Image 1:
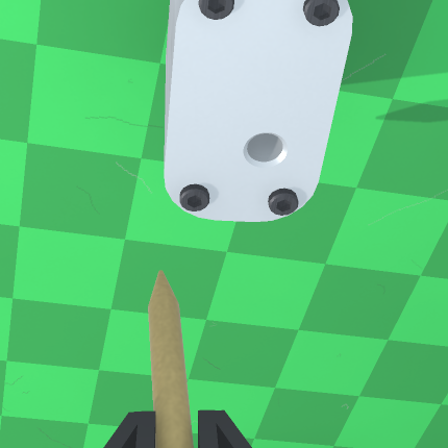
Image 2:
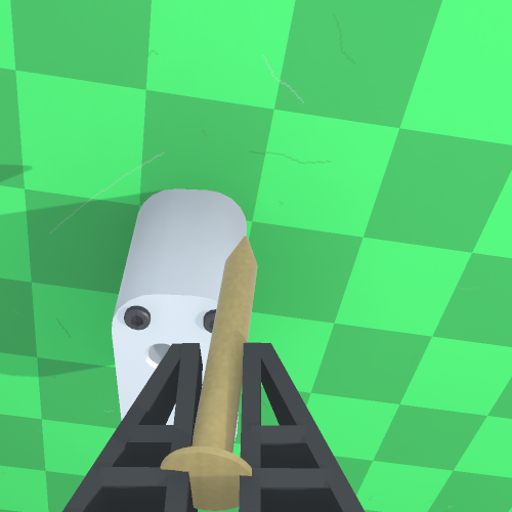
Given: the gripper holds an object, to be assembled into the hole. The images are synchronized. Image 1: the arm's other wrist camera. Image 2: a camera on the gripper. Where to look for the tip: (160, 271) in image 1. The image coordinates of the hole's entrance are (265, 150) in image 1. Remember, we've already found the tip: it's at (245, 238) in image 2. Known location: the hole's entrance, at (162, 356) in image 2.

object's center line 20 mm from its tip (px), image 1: (168, 366)
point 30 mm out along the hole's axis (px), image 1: (292, 297)
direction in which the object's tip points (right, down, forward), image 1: [-0.10, -0.48, 0.87]
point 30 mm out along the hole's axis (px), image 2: (144, 472)
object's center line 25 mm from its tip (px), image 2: (230, 334)
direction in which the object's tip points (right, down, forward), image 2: [0.13, -0.73, 0.67]
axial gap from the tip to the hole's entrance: 0 mm
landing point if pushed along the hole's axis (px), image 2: (245, 237)
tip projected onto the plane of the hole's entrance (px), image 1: (160, 270)
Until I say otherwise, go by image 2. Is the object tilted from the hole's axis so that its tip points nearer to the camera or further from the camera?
nearer
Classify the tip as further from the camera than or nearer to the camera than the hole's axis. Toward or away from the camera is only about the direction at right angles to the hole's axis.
nearer
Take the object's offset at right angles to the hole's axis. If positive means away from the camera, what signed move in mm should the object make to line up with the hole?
+30 mm
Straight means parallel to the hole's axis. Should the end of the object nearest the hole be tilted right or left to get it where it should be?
left
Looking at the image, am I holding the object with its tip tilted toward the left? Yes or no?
No
